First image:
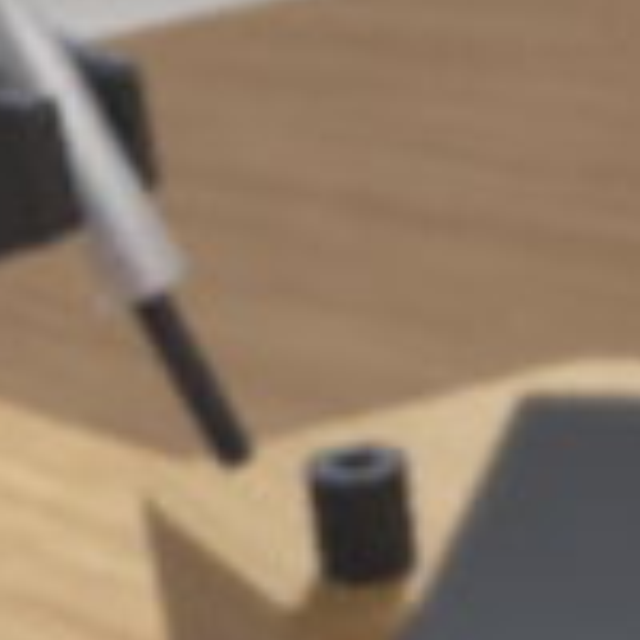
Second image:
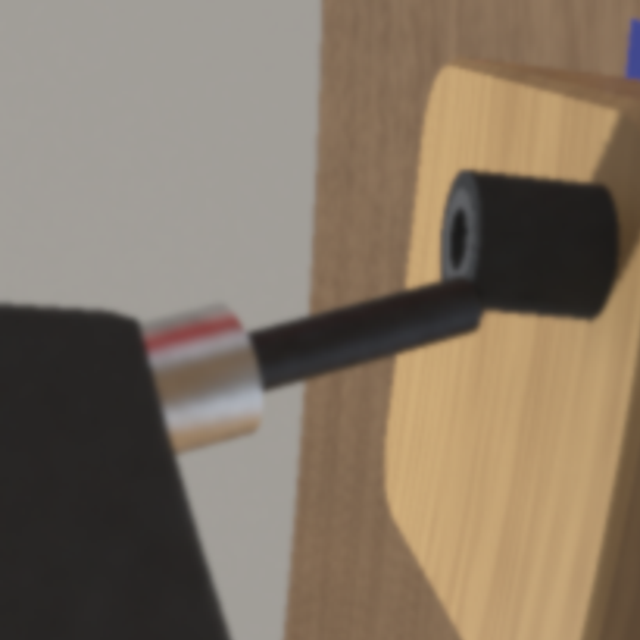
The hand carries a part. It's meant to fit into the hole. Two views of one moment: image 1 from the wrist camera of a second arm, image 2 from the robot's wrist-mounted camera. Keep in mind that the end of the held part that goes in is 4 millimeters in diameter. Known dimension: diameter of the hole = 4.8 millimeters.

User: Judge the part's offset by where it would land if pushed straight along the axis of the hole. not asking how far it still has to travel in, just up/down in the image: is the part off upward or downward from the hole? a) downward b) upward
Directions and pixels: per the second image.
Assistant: a

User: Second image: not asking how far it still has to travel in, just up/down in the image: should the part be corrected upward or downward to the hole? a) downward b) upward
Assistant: b

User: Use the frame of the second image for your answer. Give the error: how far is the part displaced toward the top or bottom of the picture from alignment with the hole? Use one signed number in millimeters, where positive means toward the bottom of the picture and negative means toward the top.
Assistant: +4.4 mm

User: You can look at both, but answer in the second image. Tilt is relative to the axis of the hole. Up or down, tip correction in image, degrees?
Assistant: Down 16.9°

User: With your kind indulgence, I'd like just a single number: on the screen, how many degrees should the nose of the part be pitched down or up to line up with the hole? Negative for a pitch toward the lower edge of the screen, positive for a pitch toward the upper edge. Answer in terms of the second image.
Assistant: -16.9°

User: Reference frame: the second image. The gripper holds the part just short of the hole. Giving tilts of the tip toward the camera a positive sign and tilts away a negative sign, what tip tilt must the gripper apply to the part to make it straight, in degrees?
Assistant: +13.9°

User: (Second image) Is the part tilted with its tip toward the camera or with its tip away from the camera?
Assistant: It's tilted 13.9° with its tip away from the camera.

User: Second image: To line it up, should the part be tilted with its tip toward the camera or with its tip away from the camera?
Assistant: Tilt it 13.9° with its tip toward the camera.

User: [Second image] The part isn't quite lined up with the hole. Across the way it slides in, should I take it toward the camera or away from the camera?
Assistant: away

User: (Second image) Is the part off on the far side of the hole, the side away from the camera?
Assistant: No
